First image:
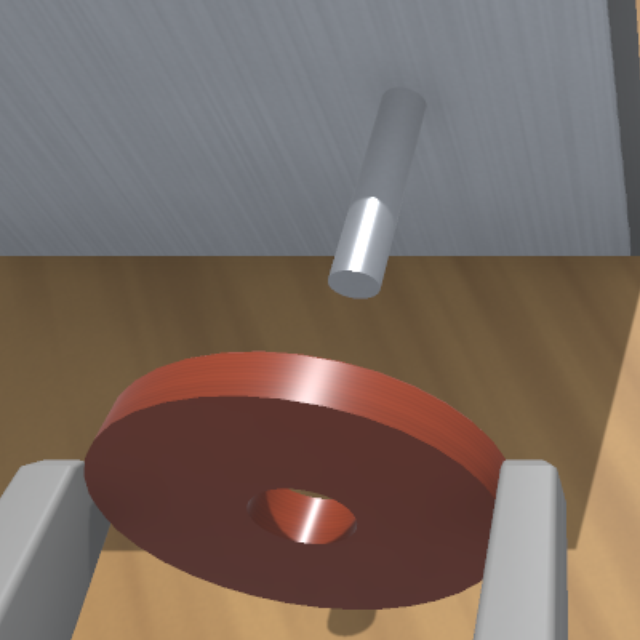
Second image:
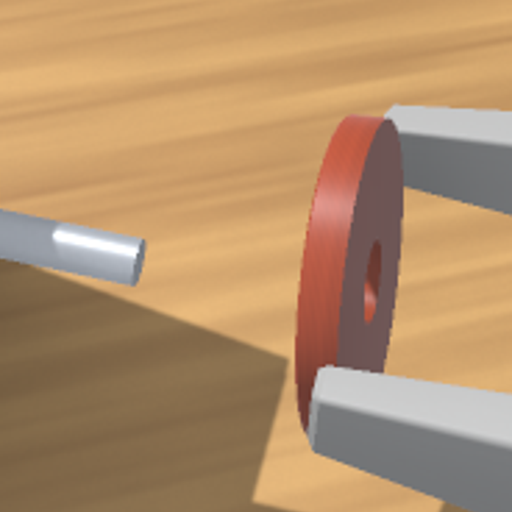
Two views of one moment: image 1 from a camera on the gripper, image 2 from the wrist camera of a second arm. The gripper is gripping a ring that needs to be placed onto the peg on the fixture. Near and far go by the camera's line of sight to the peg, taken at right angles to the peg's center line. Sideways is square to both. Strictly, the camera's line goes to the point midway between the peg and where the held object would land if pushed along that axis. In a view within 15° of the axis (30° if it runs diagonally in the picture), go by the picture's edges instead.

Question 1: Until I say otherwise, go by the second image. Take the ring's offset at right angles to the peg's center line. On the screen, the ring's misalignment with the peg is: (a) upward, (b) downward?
(a) upward
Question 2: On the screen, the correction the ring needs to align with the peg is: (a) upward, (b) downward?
(b) downward
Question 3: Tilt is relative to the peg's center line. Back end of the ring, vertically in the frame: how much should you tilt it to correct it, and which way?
4°, down
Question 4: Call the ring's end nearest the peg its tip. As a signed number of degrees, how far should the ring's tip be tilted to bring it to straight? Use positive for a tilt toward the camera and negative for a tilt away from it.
+7°
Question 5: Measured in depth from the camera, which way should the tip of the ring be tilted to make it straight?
Toward the camera
